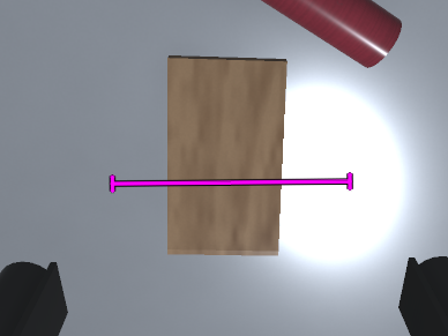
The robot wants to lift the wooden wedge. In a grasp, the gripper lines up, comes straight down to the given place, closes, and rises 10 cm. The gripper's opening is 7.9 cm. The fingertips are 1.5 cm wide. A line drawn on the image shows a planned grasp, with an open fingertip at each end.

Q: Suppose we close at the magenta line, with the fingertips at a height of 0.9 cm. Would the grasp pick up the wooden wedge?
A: Yes
